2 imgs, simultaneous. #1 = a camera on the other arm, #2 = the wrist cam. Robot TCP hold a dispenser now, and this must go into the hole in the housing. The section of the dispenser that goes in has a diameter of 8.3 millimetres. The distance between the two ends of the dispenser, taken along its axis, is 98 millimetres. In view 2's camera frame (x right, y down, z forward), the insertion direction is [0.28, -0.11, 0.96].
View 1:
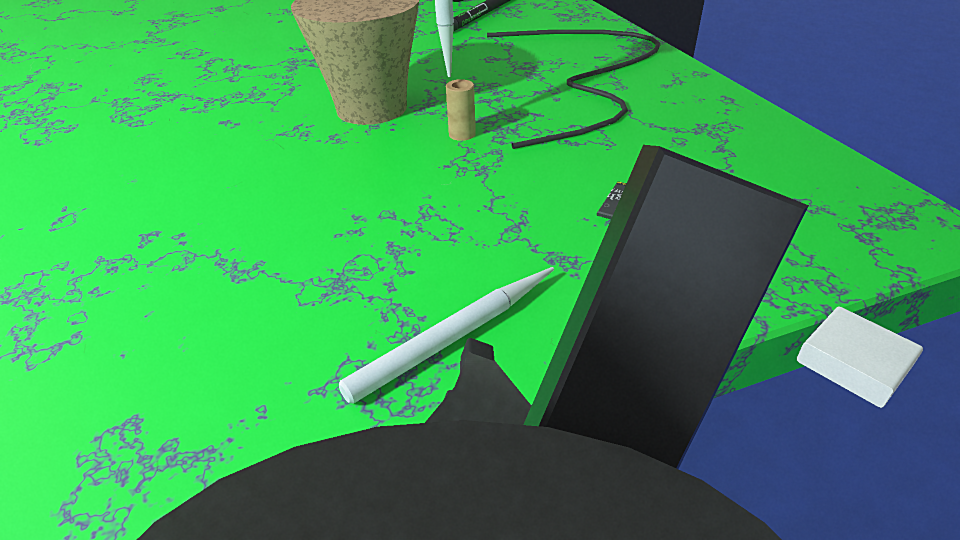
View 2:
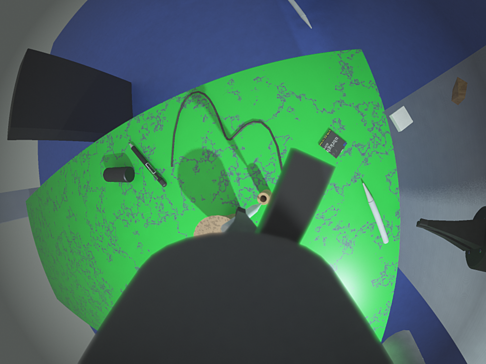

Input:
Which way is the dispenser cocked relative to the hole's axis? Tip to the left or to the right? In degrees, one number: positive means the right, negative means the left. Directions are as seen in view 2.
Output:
5
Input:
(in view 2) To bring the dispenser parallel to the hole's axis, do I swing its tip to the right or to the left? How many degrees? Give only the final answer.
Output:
5 degrees left
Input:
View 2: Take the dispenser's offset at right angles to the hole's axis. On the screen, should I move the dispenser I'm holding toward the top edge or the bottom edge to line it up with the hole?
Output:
top
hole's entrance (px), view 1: (459, 84)
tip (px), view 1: (449, 76)
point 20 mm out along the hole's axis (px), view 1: (458, 48)
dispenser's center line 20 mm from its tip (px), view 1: (446, 38)
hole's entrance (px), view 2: (263, 198)
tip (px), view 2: (261, 203)
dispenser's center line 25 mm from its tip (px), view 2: (254, 208)
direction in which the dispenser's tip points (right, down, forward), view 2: [0.36, -0.11, 0.93]
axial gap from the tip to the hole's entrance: 4.4 mm
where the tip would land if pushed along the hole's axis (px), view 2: (261, 202)
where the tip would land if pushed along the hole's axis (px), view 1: (450, 84)
